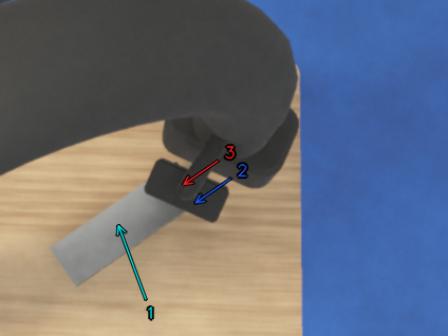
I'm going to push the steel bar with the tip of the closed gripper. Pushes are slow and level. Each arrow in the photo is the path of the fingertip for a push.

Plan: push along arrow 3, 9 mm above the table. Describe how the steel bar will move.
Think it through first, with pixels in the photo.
The push goes from (218, 160) to (183, 184).
In the photo, it goes mostly left.
The center of mass is at (126, 224).
The push's line passes through the center of mass.
Pushing left, through the center of mass, slides it with almost no turn.
Answer: It slides along with almost no turn.
